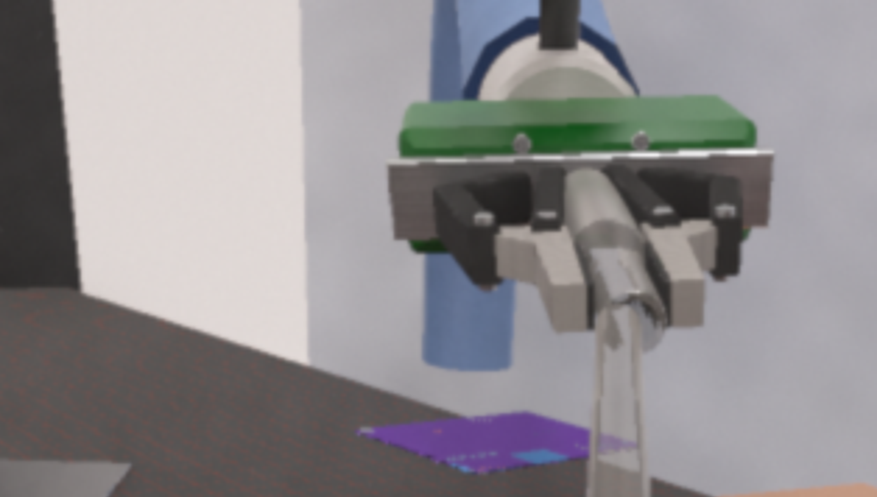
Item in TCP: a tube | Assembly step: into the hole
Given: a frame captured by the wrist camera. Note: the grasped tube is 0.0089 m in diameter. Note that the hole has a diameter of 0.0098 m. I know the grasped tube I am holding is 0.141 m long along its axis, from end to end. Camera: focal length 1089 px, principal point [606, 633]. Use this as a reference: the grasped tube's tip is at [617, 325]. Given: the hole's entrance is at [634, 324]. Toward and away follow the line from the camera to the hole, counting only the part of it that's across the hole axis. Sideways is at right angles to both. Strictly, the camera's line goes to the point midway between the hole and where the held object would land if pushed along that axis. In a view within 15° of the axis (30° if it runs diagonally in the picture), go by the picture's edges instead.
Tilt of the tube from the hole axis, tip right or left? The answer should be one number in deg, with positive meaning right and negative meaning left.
6

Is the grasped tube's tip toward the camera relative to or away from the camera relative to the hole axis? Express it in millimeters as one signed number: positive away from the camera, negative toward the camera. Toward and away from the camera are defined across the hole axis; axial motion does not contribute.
-2

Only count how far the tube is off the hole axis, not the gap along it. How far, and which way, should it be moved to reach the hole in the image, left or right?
3 mm right

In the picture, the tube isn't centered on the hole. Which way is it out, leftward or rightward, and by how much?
Leftward, 3 mm
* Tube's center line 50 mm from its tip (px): [618, 426]
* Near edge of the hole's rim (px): [625, 301]
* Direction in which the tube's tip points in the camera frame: [0.01, -0.56, 0.83]
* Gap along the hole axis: 4 mm
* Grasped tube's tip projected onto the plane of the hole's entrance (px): [615, 319]
